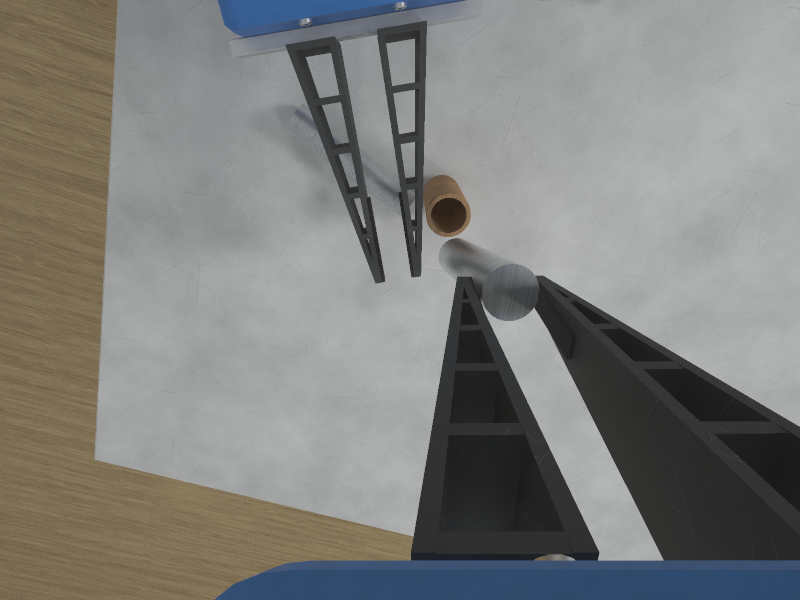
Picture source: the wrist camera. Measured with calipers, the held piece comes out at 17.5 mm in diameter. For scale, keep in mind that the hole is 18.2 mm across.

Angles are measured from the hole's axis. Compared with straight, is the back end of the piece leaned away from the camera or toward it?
Toward the camera
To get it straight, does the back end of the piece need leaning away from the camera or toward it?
Away from the camera
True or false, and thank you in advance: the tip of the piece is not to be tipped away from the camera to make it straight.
True
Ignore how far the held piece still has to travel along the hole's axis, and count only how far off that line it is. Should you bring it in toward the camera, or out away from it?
In toward the camera
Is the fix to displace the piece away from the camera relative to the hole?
No
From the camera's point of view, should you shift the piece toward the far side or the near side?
The near side
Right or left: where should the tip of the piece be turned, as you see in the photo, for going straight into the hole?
right
